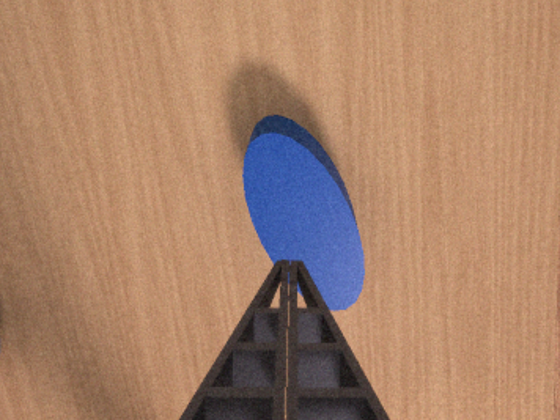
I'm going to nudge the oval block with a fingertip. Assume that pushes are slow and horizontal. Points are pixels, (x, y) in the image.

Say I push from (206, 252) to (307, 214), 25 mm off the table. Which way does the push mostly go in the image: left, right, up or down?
right

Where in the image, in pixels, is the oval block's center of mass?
(305, 211)

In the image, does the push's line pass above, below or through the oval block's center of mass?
Through it

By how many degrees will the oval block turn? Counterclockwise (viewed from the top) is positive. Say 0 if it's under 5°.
0
